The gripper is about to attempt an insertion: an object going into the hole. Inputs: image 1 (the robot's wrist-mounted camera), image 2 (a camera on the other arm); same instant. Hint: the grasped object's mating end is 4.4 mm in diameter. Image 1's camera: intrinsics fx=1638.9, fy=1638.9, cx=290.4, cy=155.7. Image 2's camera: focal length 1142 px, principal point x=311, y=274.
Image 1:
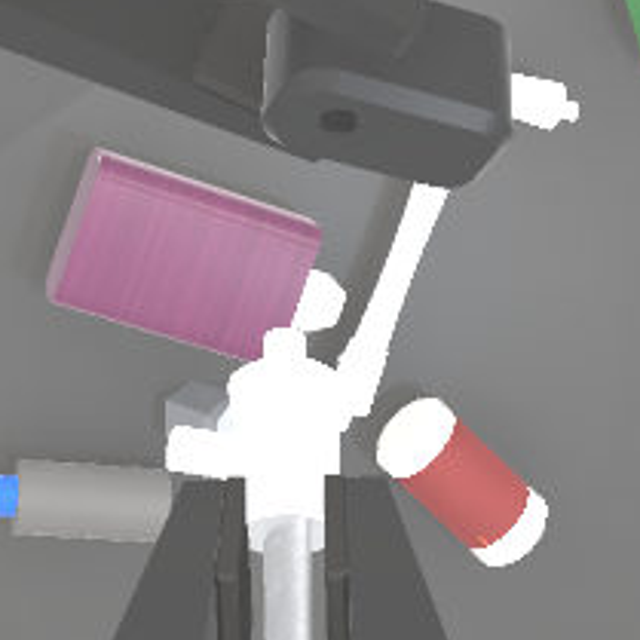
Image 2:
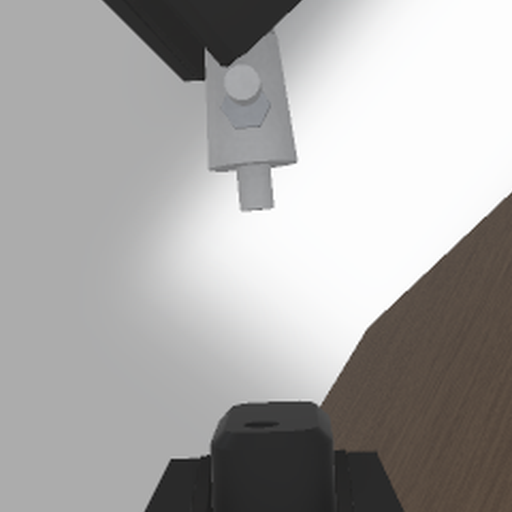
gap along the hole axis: 0.029 m
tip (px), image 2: x=257, y=209

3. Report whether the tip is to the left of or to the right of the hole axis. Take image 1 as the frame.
left

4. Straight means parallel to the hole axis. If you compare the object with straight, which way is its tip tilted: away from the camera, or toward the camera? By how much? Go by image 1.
Away from the camera, 2.3 degrees

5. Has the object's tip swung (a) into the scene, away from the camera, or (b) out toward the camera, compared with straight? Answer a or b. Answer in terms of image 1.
a
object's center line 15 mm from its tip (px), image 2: x=246, y=93
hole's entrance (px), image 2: x=261, y=424
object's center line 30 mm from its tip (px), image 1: x=287, y=616

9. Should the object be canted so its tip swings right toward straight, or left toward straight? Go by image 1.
Right

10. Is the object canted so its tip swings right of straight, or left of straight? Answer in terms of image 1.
Left
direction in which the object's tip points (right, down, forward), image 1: [-0.01, -0.80, 0.60]
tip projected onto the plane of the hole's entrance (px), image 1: x=295, y=114
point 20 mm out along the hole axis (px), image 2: x=255, y=276
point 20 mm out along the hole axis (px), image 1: x=333, y=272
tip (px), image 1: x=284, y=338
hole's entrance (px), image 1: x=338, y=122
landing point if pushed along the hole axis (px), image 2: x=266, y=430

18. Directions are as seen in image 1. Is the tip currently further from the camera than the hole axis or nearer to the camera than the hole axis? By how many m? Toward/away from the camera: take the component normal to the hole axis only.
nearer, 0.001 m

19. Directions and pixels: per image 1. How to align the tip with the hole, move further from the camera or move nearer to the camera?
further

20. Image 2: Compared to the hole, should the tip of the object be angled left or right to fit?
Left.

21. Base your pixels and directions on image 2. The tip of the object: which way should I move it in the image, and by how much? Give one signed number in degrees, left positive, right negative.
3.2°
